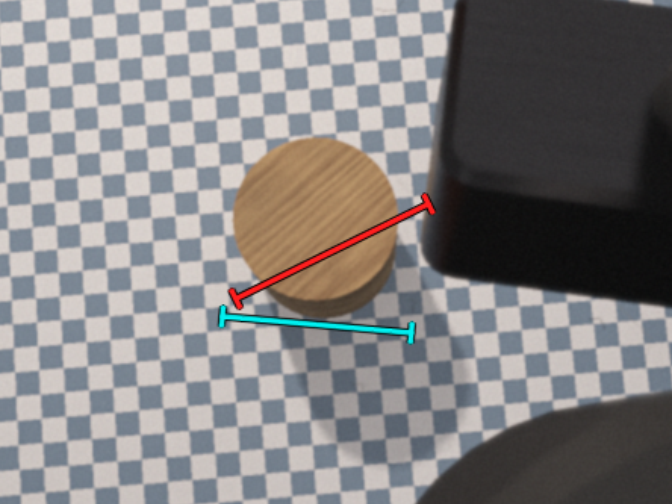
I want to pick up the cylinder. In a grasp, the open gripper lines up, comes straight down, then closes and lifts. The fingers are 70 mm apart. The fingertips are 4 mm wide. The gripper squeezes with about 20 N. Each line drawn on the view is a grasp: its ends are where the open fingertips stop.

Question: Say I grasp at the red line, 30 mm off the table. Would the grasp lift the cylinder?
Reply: Yes.
